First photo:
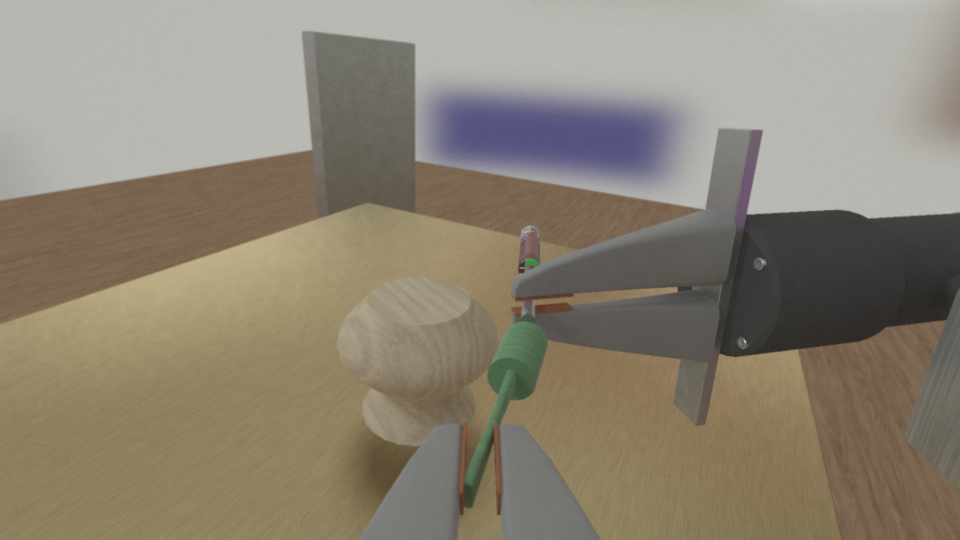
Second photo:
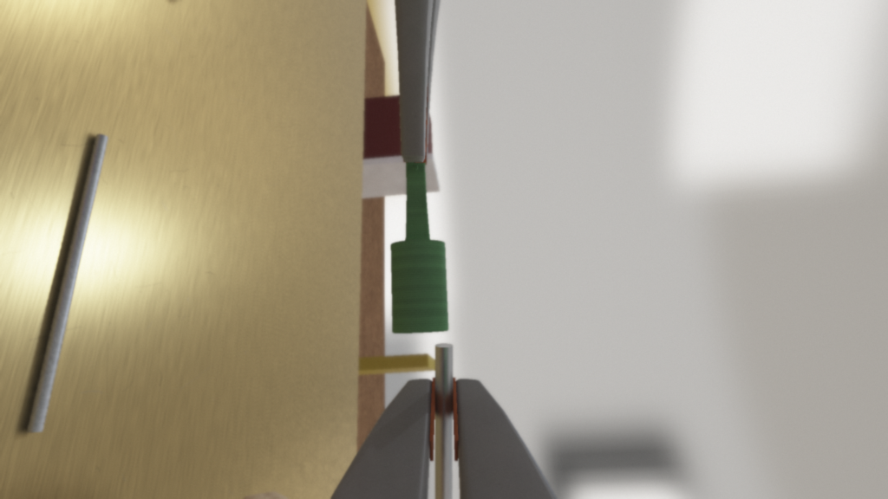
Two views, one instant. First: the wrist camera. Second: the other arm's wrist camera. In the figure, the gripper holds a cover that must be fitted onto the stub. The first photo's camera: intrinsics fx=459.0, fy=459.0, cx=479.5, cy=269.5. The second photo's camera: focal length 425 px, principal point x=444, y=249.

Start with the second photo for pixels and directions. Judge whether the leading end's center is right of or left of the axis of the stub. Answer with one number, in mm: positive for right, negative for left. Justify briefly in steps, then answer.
Leading end at x=420, y=331, stub at x=444, y=345
Gap along the axis ≈ 3.6 mm
Pushed straight on, it lands at x=420, y=344
Its miss has a component of 23.4 px left
Scale that way ≈ 3.59 px/mm
Offset = 23.4 / 3.59 = 6.5 mm
=> -6.5

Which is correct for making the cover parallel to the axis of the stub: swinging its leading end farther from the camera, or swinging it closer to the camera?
Farther

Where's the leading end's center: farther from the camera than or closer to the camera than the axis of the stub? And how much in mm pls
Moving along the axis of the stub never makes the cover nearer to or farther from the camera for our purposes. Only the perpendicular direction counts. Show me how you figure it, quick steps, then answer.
The second photo: leading end at x=420, y=331, stub at x=444, y=345
The first photo: leading end at x=526, y=340, stub at x=527, y=320
Let g be the gap along the axis, d the offset away from the second photo's camera, and s the offset to the right in the second photo
s ≈ -6.5 mm
In the second photo it looks 3.6 mm out along the axis: 0.97 g + 0.24 d + 0.01 s = 3.6
In the first photo it looks -0.4 mm across the axis (right is positive): -1.0 d - 0.02 s = -0.4
Solving: g = 3.6 mm, d = 0.5 mm
=> Farther, 0.5 mm

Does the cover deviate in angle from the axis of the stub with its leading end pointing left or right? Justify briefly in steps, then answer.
Leading end at x=420, y=331
30 mm back along its center line: x=417, y=226
If it were straight, that would be at x=420, y=224
The difference has a component of 3.6 px left
At about 3.53 px/mm, that's 3.6 / 3.53 = 1.0 mm
Its back end leans asin(1.0 / 30) = 2° that way, so its leading end points right
=> Right
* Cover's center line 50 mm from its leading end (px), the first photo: x=490, y=433
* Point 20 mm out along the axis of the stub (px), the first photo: x=527, y=346
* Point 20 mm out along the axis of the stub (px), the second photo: x=444, y=273
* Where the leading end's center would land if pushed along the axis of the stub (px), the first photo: x=526, y=336

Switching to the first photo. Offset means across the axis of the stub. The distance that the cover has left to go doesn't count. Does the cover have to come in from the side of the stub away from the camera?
Yes

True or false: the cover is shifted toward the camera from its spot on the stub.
False
